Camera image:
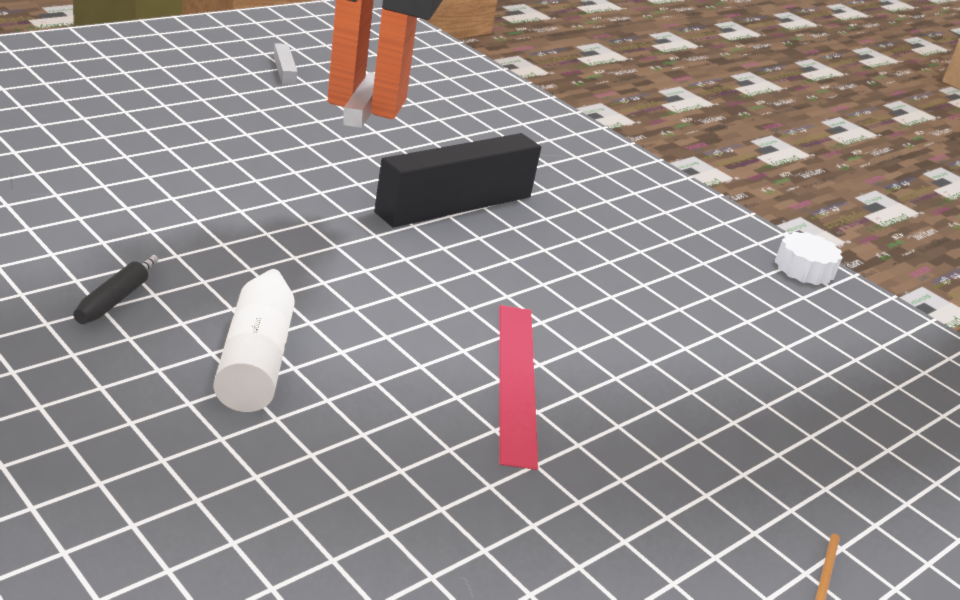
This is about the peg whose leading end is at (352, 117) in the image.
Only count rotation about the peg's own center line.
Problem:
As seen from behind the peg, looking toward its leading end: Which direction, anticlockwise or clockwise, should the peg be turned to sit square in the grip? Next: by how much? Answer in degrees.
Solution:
5 degrees anticlockwise
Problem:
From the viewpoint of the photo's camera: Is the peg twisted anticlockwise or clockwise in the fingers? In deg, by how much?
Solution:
5 degrees anticlockwise
